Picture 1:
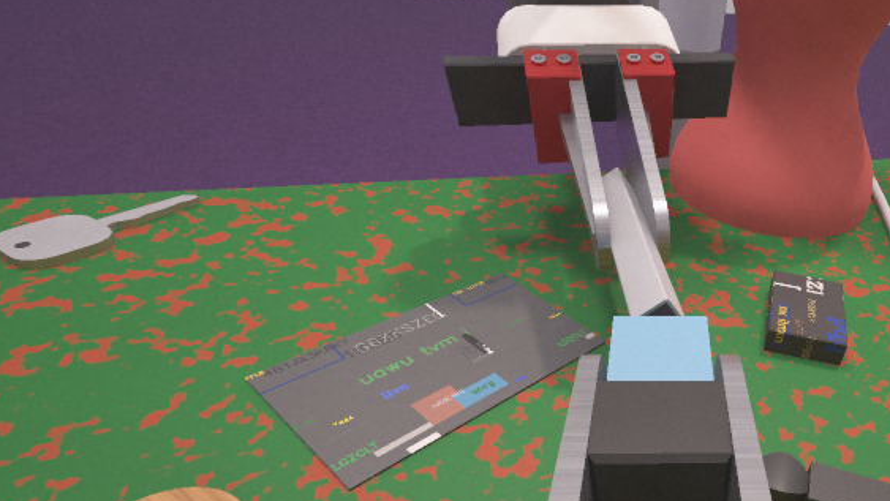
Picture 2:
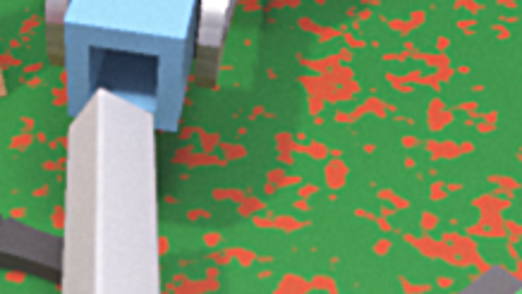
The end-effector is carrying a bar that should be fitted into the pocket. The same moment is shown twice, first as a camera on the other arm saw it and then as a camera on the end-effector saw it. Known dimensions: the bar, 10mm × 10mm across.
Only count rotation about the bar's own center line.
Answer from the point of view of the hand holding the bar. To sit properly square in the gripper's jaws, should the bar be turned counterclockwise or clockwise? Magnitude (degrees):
32 degrees counterclockwise

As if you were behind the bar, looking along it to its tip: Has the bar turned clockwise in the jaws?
yes

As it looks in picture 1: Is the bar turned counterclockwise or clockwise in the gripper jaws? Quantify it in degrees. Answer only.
32 degrees counterclockwise
